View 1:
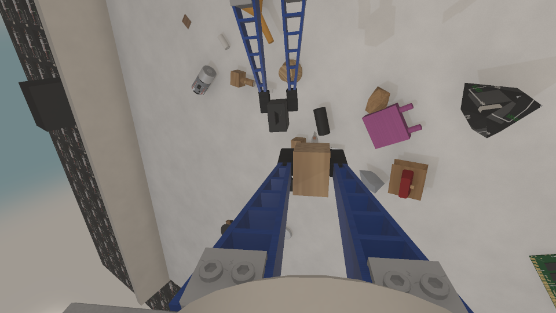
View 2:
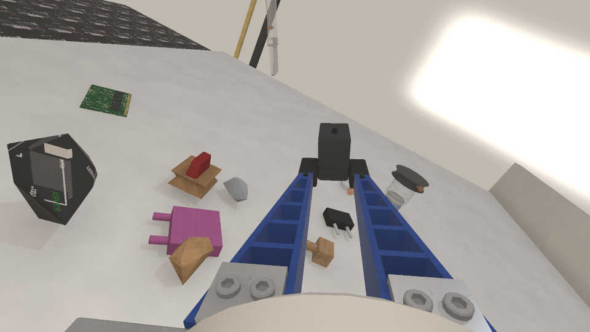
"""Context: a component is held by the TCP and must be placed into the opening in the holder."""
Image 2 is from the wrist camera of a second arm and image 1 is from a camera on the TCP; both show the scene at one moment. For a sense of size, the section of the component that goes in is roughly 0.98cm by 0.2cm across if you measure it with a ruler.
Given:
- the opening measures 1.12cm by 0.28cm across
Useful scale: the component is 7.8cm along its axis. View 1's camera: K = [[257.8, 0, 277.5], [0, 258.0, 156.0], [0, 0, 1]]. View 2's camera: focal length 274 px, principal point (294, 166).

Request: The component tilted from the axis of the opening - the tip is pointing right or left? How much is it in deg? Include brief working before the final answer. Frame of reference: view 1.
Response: Tip at (315, 137)
50 mm back along its center line: (312, 157)
If it were straight, that would be at (315, 163)
The difference has a component of 2.9 px left
At about 1.73 px/mm, that's 2.9 / 1.73 = 1.7 mm
Its tail end leans asin(1.7 / 50) = 2° that way, so its tip points right
Answer: Right, 2°
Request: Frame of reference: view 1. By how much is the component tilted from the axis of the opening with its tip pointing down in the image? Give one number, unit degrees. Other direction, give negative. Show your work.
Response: Tip at (315, 137)
50 mm back along its center line: (312, 157)
If it were straight, that would be at (315, 163)
The difference has a component of 5.9 px up in the image
At about 1.58 px/mm, that's 5.9 / 1.58 = 3.7 mm
Its tail end leans asin(3.7 / 50) = 4° that way, so its tip points down in the image
Answer: 4
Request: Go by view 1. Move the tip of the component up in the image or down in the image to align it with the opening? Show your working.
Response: Tip at (315, 137), opening at (276, 118)
Gap along the axis ≈ 27.2 mm
Pushed straight in, it lands at (315, 127)
Its miss has a component of 8.3 px down in the image
Scale that way ≈ 1.13 px/mm
Offset = 8.3 / 1.13 = 7.3 mm
Answer: Up
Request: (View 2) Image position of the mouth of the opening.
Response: (334, 130)
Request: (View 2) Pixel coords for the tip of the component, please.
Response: (274, 74)
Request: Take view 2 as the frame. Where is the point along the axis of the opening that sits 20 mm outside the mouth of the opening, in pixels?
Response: (335, 91)
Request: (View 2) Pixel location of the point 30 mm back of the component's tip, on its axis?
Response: (271, 8)
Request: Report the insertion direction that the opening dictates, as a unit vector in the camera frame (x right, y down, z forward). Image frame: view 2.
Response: [0.03, 0.89, 0.46]
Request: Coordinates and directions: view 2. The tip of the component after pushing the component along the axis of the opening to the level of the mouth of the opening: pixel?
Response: (277, 123)
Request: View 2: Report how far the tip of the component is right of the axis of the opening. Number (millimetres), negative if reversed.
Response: -31.3
